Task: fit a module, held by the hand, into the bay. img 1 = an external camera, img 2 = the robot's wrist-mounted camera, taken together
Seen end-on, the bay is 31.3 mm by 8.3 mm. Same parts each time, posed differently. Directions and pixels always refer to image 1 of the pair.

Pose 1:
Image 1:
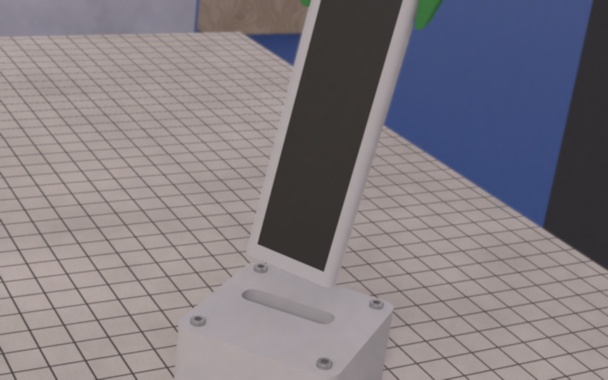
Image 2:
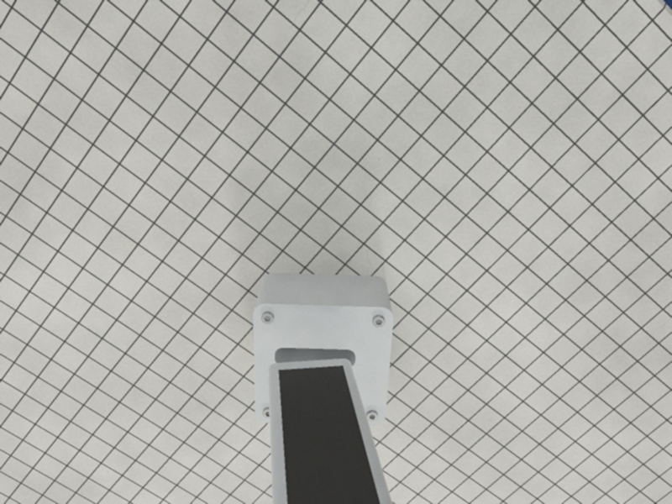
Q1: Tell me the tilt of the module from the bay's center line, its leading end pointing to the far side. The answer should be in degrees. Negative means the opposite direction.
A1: 1
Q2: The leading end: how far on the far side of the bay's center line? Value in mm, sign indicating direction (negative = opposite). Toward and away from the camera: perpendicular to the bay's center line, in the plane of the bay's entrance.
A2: 2.9
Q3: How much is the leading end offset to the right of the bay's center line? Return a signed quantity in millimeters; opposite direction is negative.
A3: -0.5
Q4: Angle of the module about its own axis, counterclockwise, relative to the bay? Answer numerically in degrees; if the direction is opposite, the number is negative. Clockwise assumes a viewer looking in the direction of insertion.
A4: 2
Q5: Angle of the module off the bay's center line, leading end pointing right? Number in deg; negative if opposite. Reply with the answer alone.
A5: -7

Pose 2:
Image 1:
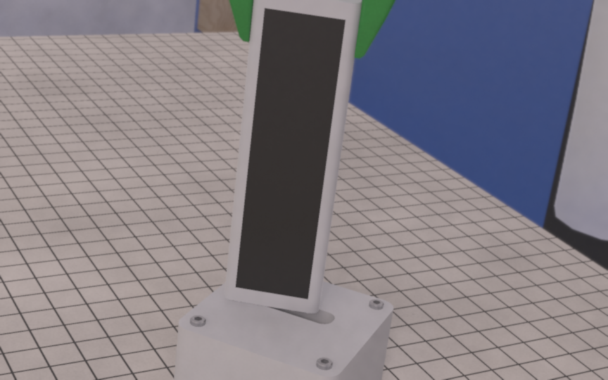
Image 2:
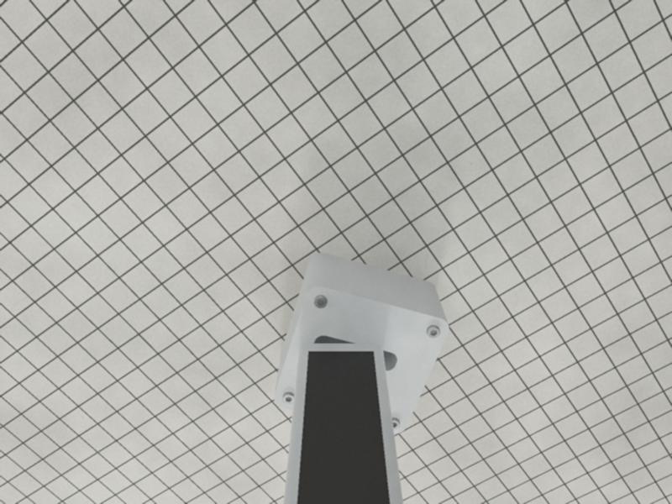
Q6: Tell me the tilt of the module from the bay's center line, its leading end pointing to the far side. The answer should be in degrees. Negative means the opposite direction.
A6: 0
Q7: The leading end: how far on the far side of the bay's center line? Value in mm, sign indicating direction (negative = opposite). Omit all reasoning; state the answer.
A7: 1.3
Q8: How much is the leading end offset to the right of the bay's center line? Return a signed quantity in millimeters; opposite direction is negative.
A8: -5.2
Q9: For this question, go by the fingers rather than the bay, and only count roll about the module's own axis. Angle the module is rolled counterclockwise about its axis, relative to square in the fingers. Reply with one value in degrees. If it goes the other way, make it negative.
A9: 0
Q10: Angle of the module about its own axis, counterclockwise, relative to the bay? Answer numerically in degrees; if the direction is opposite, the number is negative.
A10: 17
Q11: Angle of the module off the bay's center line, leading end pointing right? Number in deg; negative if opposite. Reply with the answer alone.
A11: 0

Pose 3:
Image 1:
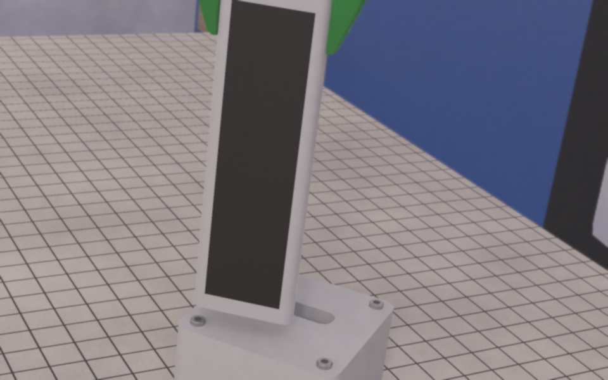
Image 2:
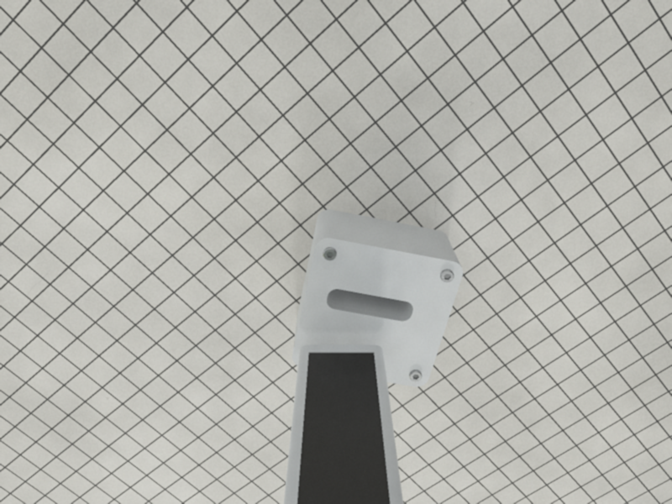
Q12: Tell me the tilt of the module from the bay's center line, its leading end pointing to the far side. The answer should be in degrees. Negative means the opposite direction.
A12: 0
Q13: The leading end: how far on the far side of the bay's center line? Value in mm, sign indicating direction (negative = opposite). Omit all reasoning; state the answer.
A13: -14.8
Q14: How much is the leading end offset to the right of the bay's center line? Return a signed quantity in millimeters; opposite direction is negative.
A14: -13.4
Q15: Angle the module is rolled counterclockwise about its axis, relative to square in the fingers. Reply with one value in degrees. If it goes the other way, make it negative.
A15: 0
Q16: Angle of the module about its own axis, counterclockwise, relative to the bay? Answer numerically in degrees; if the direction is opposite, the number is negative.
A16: 12
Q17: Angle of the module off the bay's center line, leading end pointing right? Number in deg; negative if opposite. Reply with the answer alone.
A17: 0

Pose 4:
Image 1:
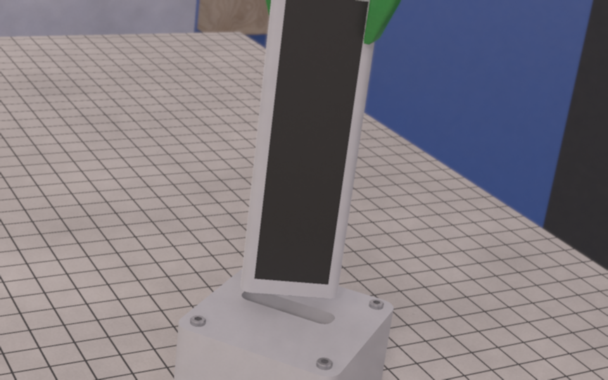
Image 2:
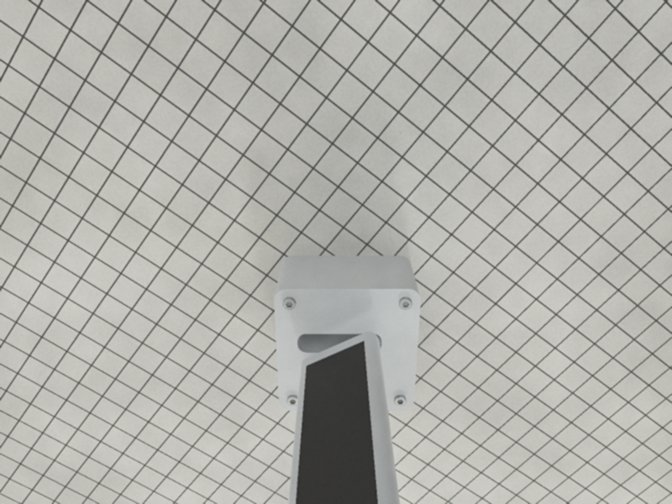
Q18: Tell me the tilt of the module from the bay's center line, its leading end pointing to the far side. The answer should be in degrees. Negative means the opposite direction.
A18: 0
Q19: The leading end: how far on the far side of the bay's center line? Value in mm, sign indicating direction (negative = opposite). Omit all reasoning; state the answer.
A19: -0.4
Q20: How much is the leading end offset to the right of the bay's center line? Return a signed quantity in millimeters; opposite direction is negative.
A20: -0.2
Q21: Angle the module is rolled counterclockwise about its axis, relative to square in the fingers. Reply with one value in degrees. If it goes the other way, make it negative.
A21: 27
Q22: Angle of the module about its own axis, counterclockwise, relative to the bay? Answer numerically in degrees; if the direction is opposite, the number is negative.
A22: 27
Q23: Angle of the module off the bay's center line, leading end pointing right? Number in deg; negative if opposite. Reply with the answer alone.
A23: 0

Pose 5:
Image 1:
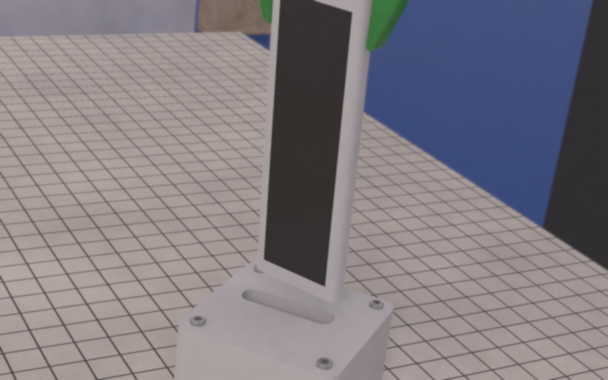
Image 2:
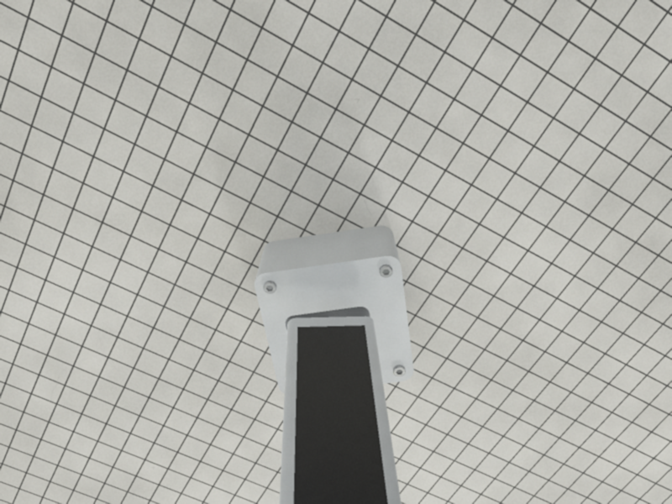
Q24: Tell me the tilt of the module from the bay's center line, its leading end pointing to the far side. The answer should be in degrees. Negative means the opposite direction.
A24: 8
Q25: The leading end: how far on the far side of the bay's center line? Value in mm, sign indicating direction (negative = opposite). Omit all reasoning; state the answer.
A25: 2.2
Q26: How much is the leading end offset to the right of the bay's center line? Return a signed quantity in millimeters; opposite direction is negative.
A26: 2.7
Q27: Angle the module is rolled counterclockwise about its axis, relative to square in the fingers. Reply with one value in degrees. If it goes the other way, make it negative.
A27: 0
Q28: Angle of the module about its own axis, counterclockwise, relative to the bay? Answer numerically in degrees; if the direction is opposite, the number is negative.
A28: -9
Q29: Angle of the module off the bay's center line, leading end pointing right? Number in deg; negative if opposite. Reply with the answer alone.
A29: 2
